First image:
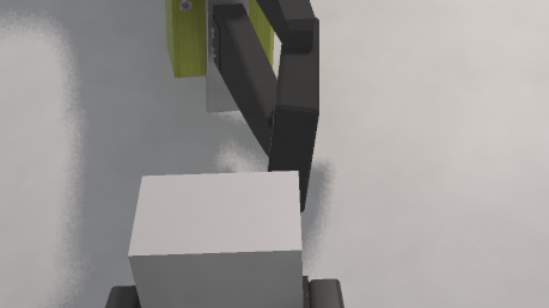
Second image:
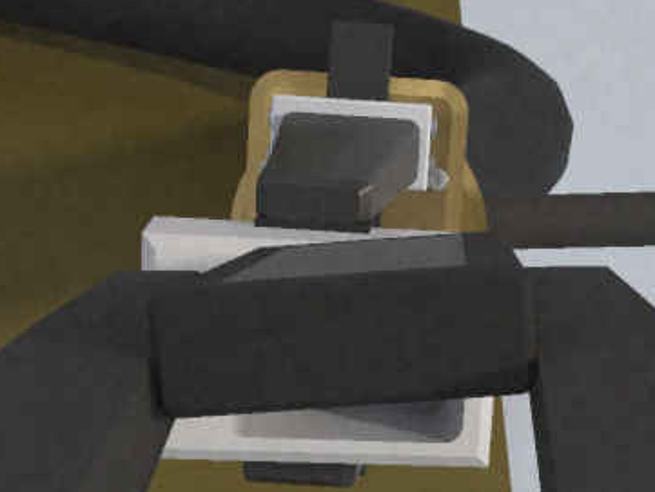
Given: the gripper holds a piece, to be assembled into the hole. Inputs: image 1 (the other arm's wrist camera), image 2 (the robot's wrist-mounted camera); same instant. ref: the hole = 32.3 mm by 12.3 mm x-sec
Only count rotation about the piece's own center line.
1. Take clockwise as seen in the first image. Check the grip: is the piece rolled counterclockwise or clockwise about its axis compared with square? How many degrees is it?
Clockwise, 3.5°
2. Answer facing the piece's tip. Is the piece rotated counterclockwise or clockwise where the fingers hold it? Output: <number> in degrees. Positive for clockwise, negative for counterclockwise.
+3.5
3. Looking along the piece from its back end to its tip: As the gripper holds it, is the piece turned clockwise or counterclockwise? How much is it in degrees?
Counterclockwise, 3.5°
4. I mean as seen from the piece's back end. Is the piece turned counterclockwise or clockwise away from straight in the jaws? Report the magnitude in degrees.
Counterclockwise, 3.5°
